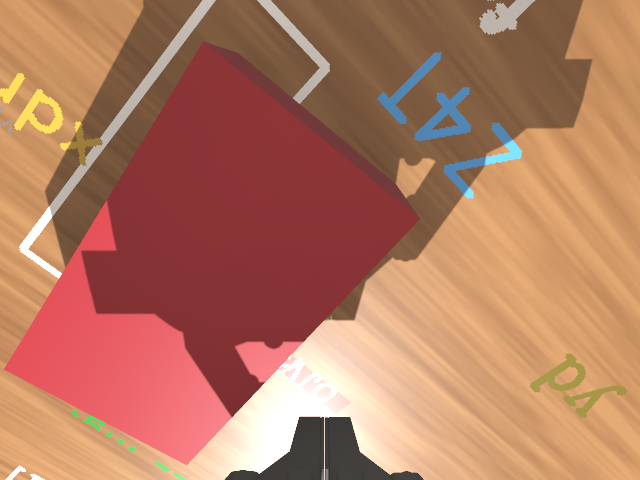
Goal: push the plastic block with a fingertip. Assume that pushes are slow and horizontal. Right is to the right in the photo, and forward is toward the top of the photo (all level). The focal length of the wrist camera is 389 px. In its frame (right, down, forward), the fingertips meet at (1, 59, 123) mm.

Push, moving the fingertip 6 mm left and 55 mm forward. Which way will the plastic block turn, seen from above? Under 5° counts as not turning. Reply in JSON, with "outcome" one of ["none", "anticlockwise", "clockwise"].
{"outcome": "anticlockwise"}
